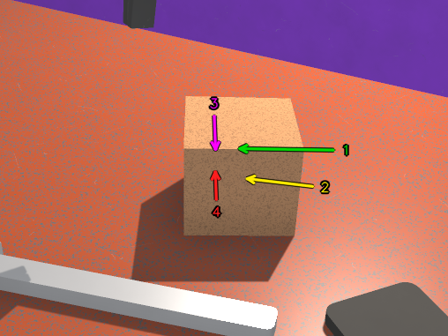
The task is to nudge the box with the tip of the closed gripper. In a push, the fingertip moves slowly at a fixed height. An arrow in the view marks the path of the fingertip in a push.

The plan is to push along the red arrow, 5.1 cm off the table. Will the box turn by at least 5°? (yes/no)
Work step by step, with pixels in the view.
The push goes from [216, 199] to [215, 172].
In the view, it goes mostly up.
The center of mass is at [239, 164]. Projected to the push's height, it's at [239, 153].
The push's line passes left of the center of mass.
Pushing up, left of the center of mass, turns it clockwise.
Answer: yes
